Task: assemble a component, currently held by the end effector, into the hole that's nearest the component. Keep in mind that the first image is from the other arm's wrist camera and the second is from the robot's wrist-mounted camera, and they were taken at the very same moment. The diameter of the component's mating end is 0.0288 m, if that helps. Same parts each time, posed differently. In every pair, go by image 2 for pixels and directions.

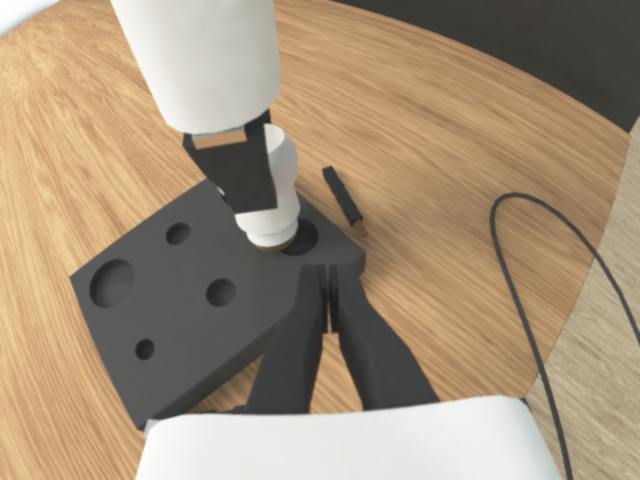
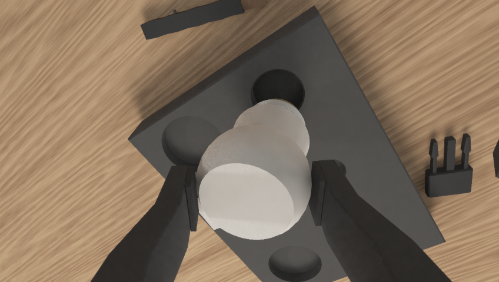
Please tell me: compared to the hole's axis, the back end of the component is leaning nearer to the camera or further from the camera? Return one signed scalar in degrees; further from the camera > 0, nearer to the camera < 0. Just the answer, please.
1.1
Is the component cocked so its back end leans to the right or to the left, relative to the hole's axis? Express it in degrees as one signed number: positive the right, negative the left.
-10.1
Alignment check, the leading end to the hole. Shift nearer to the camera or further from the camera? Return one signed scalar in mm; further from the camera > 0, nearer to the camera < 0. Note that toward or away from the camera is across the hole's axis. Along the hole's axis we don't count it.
-14.1
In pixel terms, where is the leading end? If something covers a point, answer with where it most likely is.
(277, 120)
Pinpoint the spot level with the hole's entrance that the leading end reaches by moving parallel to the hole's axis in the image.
(277, 117)
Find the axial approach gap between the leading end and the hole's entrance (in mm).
4.3 mm

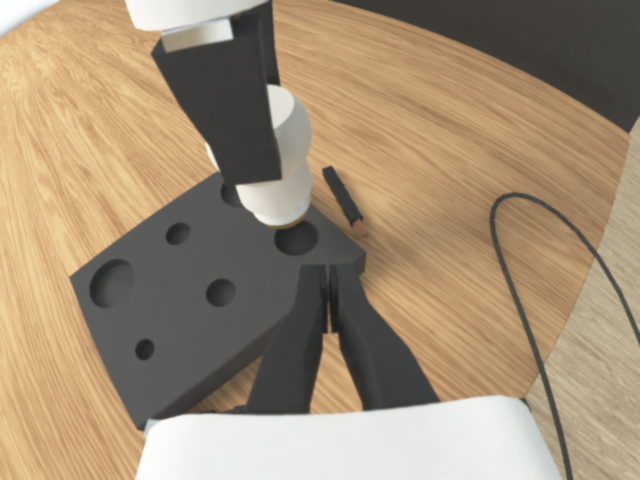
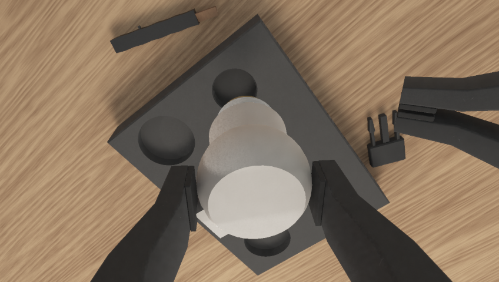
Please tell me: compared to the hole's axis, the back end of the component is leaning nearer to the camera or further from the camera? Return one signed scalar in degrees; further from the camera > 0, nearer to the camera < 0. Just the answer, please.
3.8
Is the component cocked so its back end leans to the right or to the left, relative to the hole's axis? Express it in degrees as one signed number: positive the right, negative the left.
1.5
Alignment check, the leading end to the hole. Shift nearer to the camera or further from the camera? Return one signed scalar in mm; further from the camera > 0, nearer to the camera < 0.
-3.2
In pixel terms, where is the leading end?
(245, 117)
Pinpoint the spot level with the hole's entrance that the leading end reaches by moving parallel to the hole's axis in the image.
(243, 94)
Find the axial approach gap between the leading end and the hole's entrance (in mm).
37.1 mm

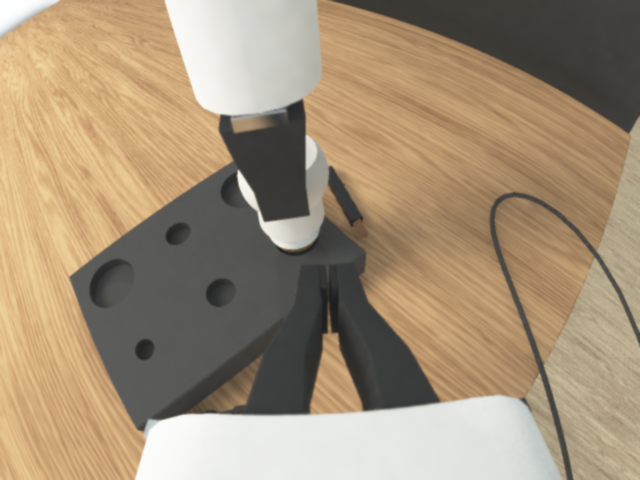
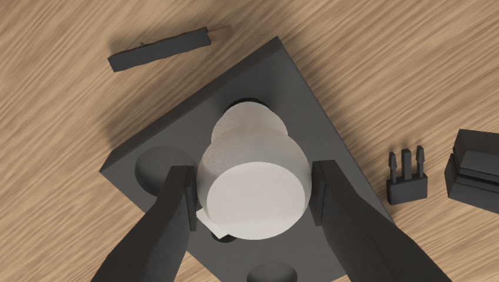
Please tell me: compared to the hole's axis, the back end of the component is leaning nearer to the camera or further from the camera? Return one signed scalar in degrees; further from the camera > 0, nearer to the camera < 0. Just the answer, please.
0.0
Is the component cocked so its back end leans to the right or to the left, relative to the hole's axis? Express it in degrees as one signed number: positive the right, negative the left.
0.0
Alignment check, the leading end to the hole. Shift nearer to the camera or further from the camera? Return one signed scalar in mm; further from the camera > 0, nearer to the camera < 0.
0.0
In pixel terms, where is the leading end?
(247, 123)
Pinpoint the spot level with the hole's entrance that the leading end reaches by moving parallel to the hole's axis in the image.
(247, 121)
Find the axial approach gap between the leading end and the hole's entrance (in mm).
2.0 mm

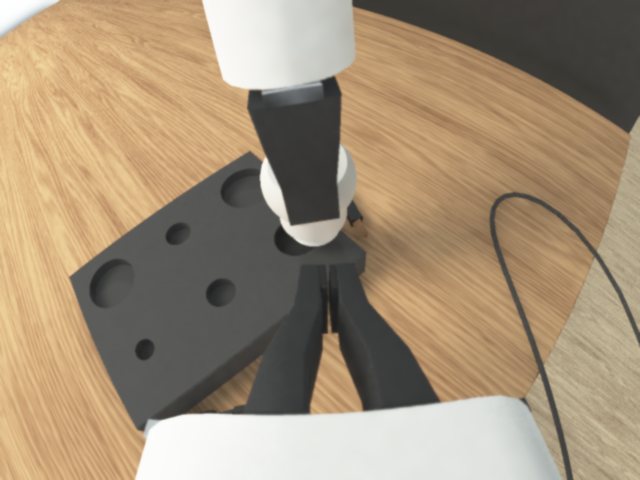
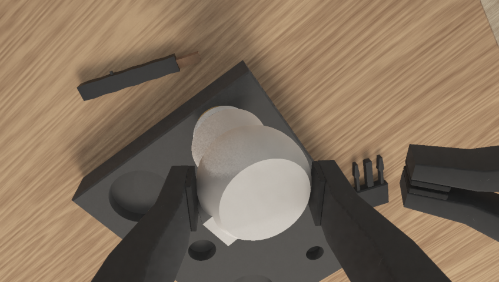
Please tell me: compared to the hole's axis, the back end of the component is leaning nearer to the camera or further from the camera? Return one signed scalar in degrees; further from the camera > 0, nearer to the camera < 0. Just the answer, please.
1.3
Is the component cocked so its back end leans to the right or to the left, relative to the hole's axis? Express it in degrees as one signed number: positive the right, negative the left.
10.2
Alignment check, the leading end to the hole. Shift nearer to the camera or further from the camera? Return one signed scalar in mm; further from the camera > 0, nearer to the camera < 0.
13.5
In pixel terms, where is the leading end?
(219, 128)
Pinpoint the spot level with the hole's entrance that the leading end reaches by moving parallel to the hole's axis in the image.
(218, 123)
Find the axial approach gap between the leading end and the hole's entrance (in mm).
7.4 mm

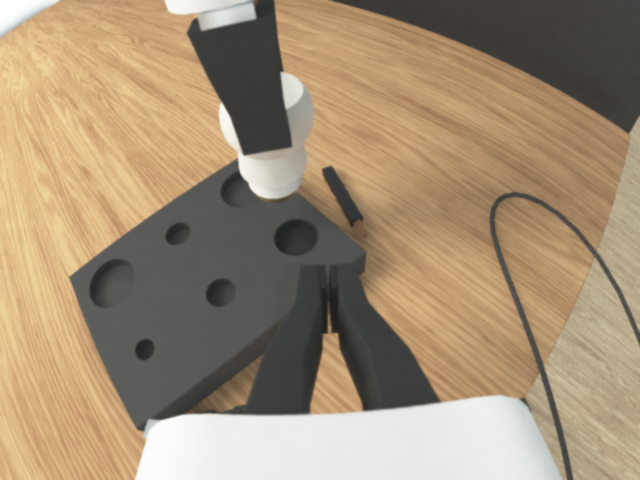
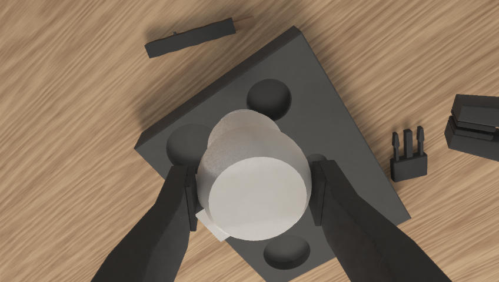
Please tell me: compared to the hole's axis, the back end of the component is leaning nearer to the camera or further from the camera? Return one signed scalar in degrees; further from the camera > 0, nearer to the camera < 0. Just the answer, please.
-3.0
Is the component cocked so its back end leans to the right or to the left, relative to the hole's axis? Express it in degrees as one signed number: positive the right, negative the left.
3.0
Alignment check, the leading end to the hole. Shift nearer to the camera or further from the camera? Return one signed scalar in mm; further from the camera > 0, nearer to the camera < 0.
-3.6
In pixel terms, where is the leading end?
(242, 131)
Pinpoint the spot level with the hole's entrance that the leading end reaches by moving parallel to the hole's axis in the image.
(240, 112)
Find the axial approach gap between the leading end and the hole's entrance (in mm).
30.7 mm
